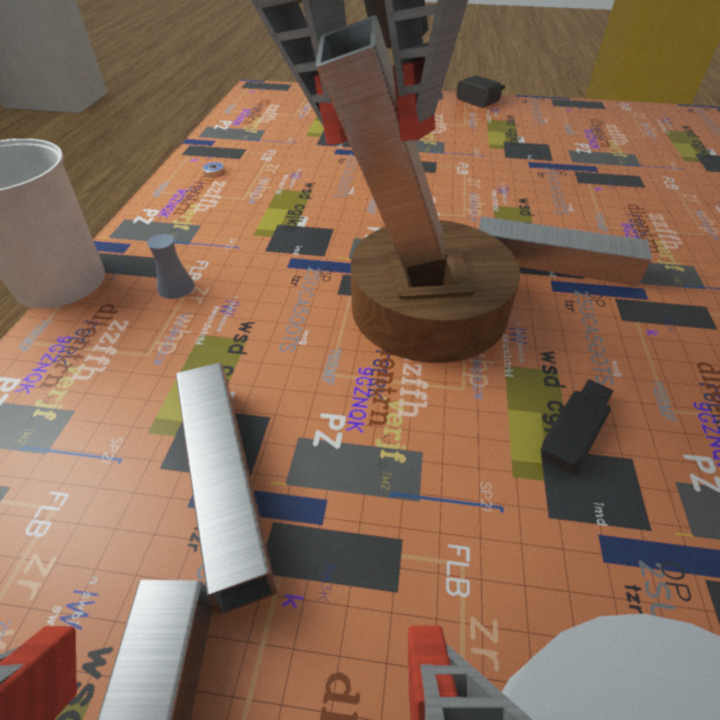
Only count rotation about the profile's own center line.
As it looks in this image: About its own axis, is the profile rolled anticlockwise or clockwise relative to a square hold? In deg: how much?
Anticlockwise, 21°

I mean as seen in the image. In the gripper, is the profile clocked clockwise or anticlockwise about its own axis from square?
Anticlockwise

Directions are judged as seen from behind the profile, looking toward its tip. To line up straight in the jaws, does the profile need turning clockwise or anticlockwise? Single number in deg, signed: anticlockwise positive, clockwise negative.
-21

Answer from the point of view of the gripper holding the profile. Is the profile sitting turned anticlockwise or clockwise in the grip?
Anticlockwise
